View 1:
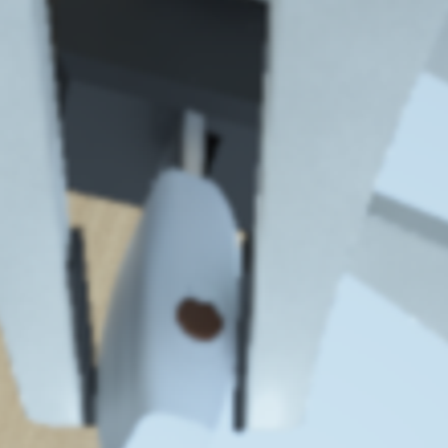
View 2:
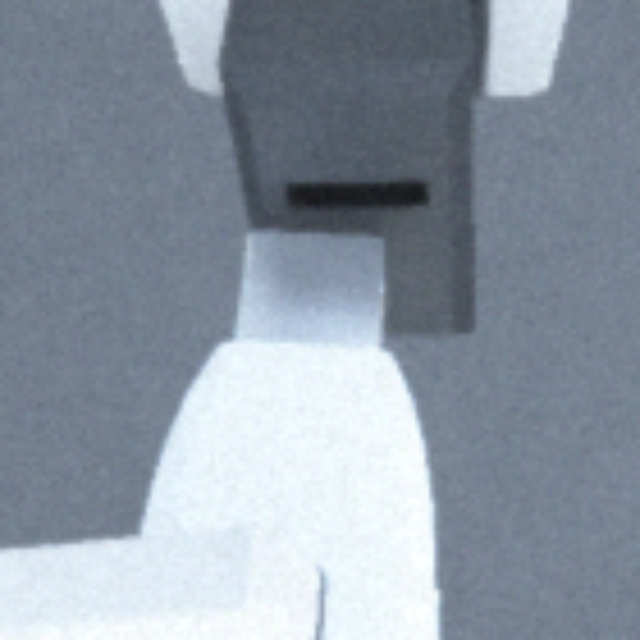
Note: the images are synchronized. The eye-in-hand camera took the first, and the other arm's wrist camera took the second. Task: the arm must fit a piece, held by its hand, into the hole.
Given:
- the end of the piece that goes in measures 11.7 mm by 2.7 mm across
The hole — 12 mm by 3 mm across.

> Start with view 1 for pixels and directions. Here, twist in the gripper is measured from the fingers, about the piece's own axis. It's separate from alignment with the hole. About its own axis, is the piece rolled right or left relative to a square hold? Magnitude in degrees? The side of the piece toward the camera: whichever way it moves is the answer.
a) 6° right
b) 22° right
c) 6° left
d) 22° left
b
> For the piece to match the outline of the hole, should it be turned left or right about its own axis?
Left
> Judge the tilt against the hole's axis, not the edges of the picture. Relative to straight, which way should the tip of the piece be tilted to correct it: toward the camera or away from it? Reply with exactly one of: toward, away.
toward
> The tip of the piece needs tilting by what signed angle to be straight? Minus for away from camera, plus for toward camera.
+2°
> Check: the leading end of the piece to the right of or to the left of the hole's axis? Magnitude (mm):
3 mm left
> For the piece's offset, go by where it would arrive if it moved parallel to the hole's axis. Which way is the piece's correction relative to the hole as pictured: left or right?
Right
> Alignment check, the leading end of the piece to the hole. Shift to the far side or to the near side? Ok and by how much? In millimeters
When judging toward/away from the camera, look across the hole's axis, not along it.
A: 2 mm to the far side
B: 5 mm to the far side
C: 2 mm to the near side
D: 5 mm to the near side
B
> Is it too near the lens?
Yes
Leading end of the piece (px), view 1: (177, 149)
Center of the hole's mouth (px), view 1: (198, 170)
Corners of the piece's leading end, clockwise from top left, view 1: (185, 109), (204, 117), (171, 186), (153, 179)
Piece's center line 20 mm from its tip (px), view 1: (171, 259)
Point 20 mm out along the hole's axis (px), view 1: (202, 281)
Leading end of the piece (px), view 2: (316, 243)
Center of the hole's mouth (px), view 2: (357, 195)
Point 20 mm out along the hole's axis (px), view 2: (346, 384)
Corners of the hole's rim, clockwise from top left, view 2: (284, 183), (427, 181), (429, 206), (288, 209)
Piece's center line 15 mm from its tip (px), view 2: (304, 389)
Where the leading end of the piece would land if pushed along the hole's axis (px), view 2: (318, 228)
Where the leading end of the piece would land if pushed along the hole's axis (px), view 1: (177, 139)
